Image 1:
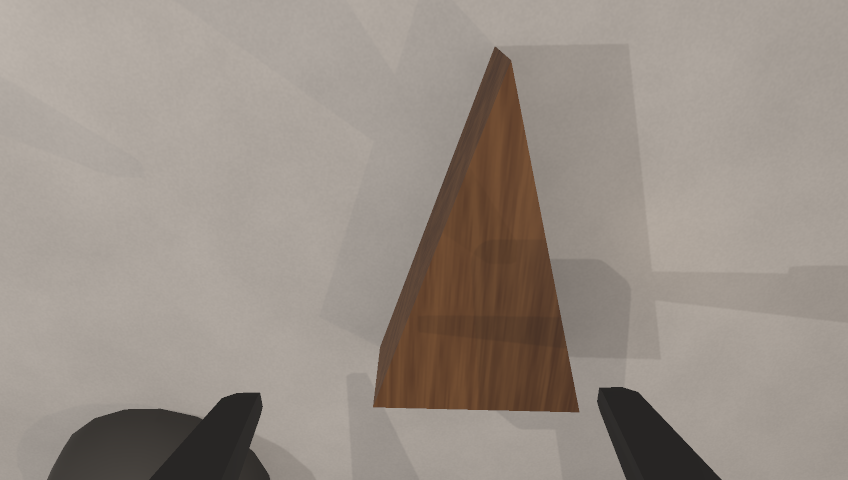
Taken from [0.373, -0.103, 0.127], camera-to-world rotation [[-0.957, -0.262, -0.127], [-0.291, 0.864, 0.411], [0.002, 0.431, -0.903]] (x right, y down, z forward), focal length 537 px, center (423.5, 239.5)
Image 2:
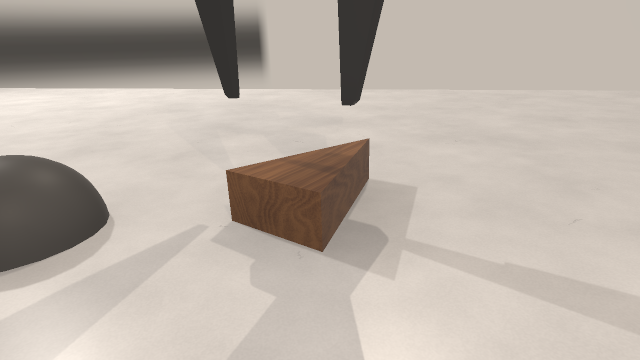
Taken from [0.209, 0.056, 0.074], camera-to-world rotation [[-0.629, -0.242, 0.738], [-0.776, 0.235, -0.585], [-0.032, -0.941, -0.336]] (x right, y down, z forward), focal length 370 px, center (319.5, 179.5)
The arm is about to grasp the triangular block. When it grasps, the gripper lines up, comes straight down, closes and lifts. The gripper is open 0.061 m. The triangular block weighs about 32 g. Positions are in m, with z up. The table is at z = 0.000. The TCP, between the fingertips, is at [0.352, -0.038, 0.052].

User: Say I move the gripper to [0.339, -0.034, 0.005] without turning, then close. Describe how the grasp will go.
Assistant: It's held firmly, and lifts cleanly.

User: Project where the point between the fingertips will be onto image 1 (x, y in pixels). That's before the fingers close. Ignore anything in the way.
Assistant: [466, 298]

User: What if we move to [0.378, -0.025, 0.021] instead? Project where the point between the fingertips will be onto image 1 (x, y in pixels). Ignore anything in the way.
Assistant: [305, 322]

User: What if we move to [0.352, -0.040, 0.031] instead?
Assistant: [431, 322]

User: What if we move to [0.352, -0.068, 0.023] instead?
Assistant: [469, 194]

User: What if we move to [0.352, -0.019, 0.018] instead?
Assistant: [405, 360]

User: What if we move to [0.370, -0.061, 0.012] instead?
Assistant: [379, 182]

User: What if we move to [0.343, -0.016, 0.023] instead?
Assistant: [433, 390]
